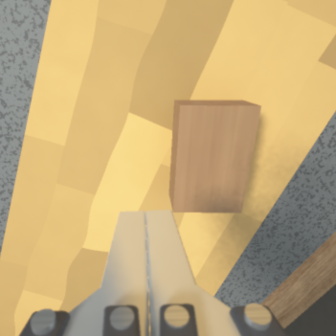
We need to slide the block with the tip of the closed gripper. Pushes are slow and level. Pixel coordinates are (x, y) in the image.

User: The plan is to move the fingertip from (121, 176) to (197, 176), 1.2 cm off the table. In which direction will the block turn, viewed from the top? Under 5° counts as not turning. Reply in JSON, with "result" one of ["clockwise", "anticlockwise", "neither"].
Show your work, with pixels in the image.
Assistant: In the image, it goes mostly right.
The center of mass is at (208, 156).
The push's line passes below the center of mass.
Pushing right, below the center of mass, turns it counterclockwise.
Answer: {"result": "anticlockwise"}
